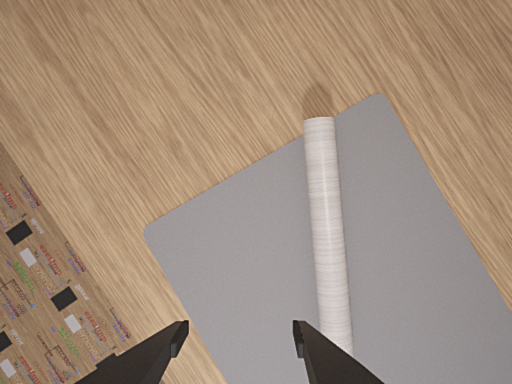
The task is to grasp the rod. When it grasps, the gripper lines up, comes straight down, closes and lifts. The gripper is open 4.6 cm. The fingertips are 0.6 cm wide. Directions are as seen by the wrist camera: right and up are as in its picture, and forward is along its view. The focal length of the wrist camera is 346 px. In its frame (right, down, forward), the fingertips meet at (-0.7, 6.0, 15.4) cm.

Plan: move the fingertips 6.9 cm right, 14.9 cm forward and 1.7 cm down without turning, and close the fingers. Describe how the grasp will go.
It's held firmly, and lifts cleanly.
